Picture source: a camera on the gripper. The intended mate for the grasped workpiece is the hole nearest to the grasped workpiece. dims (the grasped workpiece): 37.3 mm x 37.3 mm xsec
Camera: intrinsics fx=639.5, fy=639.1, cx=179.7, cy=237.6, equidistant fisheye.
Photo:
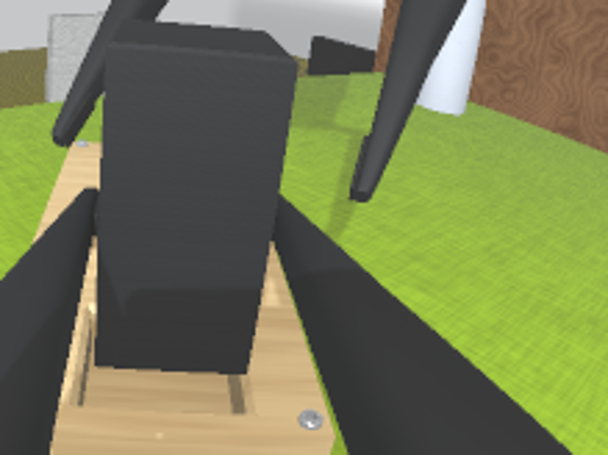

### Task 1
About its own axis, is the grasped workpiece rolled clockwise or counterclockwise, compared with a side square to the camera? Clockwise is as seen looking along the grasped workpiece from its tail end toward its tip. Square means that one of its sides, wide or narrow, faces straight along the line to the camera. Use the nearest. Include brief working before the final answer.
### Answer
Across its tip, its midline runs from x=103, y=326 to x=235, y=333
Square to the camera, that would run from x=104, y=323 to x=235, y=336
So it's rolled about 4° counterclockwise
Final answer: counterclockwise
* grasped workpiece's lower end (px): x=170, y=330
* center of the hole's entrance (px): x=162, y=354
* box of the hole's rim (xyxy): [77, 307, 247, 409]
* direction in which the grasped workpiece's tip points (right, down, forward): [-0.09, 0.89, 0.45]
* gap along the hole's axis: 8.3 mm
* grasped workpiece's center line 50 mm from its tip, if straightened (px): x=188, y=152
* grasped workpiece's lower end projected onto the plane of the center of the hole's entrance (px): x=167, y=354
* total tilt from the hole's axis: 0 degrees
